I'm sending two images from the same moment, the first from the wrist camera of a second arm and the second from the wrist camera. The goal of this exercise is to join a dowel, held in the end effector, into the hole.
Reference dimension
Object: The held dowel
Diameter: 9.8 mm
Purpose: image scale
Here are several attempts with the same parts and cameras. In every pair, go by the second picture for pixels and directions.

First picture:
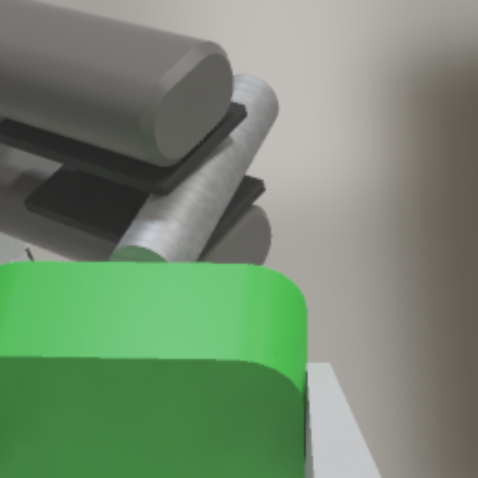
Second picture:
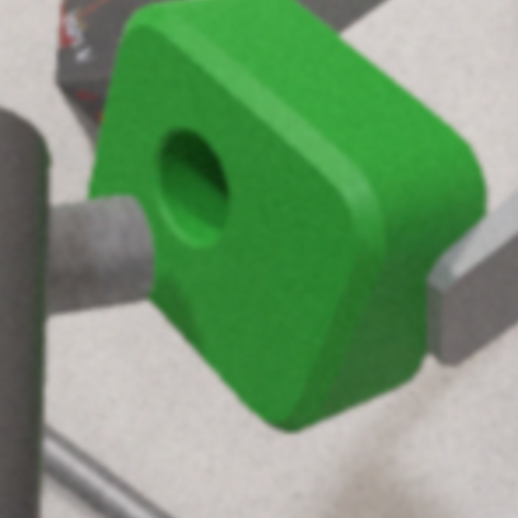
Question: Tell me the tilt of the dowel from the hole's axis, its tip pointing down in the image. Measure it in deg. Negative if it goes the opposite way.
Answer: +8
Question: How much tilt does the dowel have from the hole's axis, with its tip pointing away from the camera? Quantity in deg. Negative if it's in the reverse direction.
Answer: -13
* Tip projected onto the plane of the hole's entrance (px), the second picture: [223, 221]

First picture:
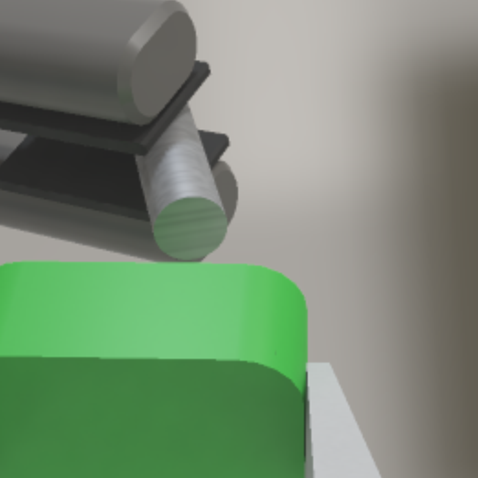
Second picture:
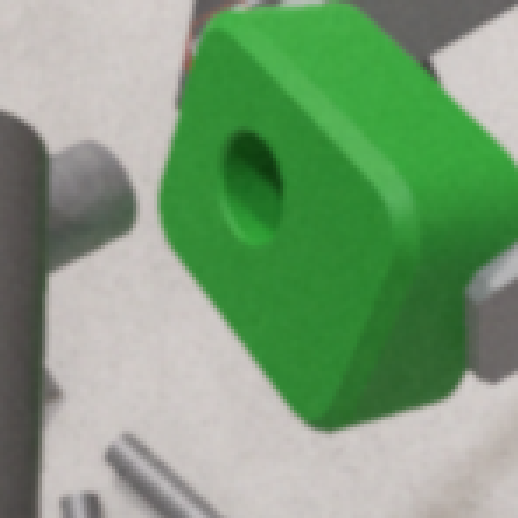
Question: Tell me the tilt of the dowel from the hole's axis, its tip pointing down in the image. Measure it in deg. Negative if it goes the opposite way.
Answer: -15
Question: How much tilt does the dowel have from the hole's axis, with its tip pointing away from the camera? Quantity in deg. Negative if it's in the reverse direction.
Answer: +8
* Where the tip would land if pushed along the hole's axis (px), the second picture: [253, 166]

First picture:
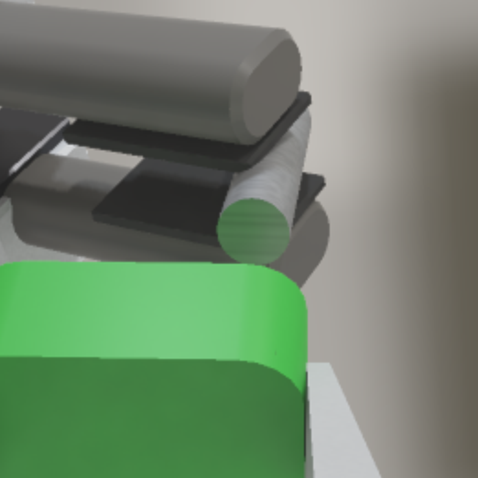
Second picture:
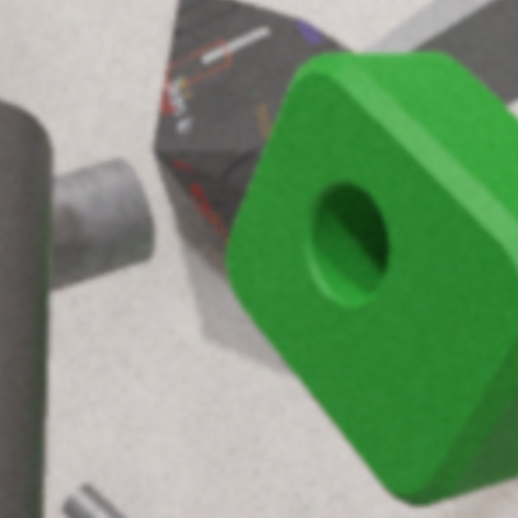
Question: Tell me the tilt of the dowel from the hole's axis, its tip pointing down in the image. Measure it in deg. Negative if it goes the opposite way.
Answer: -10
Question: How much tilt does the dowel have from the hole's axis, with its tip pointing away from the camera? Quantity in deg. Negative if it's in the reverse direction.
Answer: -13
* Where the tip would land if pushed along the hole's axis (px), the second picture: [296, 192]

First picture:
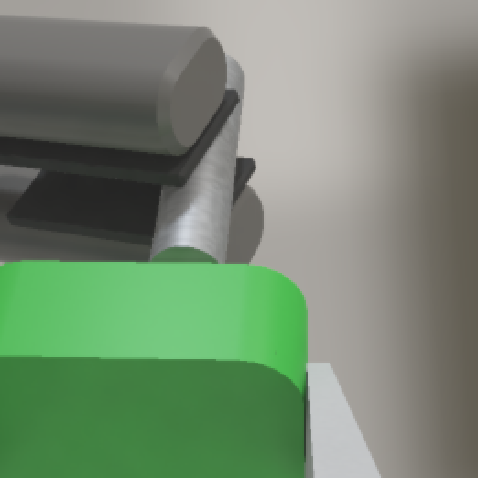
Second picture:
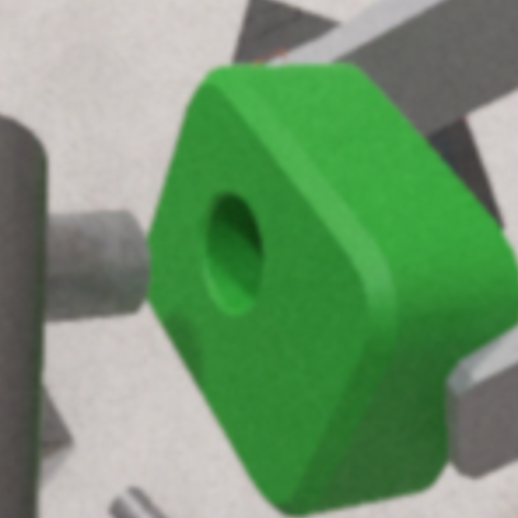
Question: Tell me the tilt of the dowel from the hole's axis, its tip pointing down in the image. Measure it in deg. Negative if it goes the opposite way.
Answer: 0
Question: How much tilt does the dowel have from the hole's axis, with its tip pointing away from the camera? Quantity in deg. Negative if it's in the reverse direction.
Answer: 0
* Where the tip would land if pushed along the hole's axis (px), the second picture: [230, 253]

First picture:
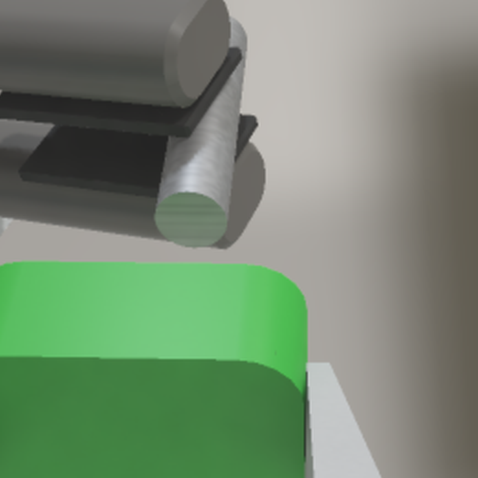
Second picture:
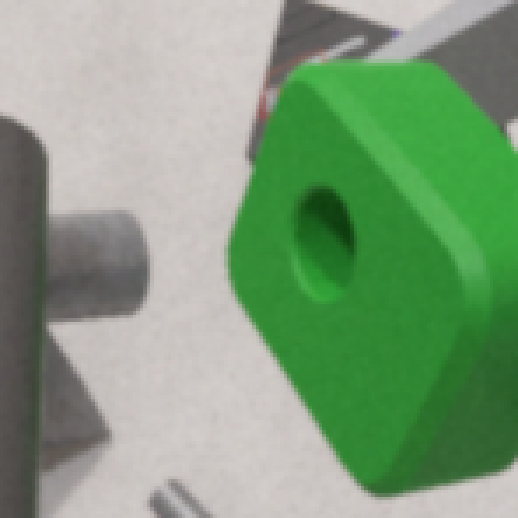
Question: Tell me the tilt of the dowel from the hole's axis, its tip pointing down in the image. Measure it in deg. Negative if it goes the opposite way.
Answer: 0
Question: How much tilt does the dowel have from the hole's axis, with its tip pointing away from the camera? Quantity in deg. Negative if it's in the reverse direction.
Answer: 0
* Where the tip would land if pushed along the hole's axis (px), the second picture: [322, 245]
